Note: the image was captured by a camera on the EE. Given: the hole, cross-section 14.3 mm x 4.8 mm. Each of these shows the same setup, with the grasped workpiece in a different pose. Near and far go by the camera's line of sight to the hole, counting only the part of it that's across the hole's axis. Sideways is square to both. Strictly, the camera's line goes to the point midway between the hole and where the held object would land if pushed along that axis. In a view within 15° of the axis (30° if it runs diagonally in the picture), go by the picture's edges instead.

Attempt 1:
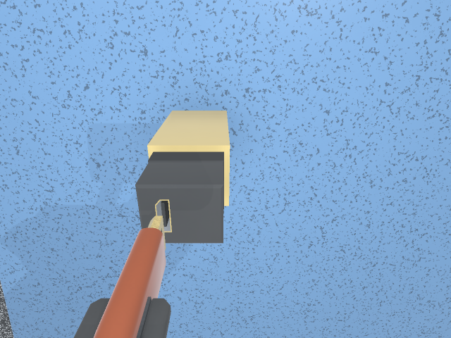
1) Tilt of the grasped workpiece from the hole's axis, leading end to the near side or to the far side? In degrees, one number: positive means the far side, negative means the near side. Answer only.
0.0
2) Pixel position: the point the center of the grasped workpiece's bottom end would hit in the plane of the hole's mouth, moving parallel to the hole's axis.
(163, 216)

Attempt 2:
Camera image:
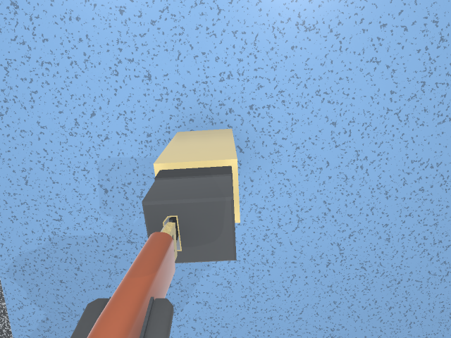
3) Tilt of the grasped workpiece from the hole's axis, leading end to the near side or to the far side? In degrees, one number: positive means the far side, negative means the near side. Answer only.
-2.0
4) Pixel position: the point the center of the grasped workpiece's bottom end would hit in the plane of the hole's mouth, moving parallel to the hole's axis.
(172, 233)

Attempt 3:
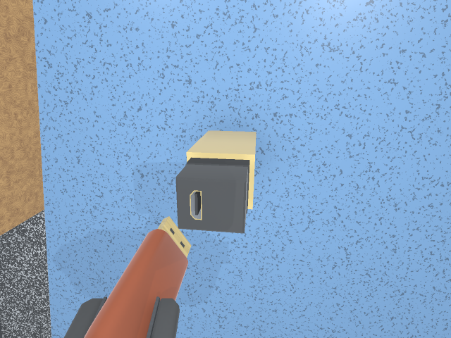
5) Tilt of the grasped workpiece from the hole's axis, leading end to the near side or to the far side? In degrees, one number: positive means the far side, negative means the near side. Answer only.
-5.9
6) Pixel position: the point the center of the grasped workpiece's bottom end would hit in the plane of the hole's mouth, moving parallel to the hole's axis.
(195, 196)

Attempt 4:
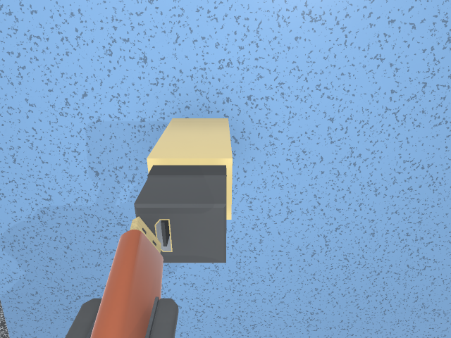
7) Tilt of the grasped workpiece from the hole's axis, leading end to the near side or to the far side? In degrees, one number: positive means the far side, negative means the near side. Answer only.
+3.1
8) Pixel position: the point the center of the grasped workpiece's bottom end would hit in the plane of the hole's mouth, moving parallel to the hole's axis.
(147, 227)

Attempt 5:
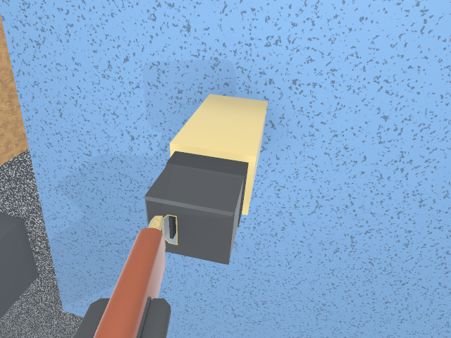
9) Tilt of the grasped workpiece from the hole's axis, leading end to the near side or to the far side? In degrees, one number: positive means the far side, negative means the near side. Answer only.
+12.3
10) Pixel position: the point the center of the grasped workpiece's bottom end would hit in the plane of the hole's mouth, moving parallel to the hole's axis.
(163, 222)

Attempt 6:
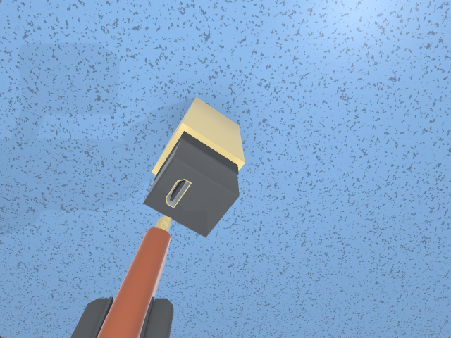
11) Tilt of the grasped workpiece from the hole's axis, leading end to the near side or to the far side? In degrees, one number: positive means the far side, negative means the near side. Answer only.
-0.9
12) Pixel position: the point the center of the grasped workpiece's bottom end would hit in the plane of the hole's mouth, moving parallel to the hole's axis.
(173, 198)

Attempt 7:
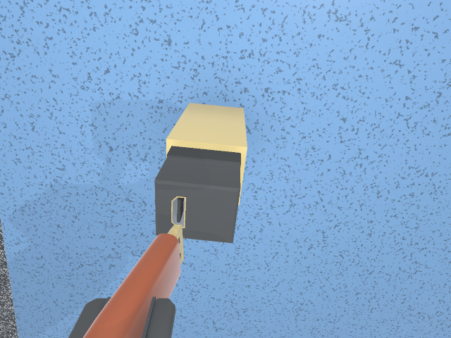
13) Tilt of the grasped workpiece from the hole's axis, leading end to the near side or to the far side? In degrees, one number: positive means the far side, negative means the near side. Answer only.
+6.2
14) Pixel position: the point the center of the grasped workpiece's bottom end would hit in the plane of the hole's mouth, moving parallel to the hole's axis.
(183, 218)

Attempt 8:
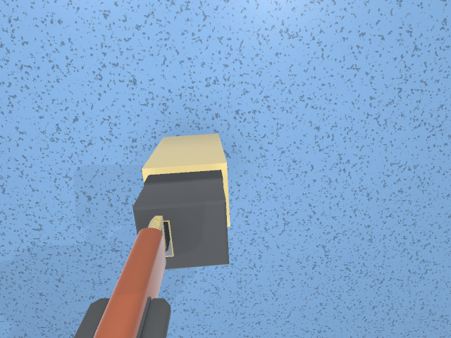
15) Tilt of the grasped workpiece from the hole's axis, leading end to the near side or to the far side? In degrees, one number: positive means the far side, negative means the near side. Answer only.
-7.1
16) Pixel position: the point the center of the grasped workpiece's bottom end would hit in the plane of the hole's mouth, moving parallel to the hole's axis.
(158, 230)
